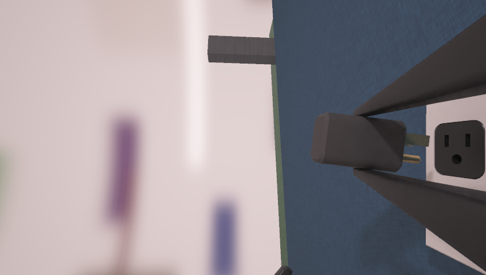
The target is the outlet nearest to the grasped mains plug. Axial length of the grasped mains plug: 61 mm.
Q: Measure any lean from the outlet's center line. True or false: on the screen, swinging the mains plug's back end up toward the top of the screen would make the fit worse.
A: True
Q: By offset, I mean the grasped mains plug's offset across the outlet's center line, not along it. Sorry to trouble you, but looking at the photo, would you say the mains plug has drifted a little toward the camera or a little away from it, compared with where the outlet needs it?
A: away
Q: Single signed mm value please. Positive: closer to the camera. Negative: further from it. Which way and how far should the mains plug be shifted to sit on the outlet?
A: 1.7
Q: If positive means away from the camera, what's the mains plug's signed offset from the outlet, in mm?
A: +1.7 mm
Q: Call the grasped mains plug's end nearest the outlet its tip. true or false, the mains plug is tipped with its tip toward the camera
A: true
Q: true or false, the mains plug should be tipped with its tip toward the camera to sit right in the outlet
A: false
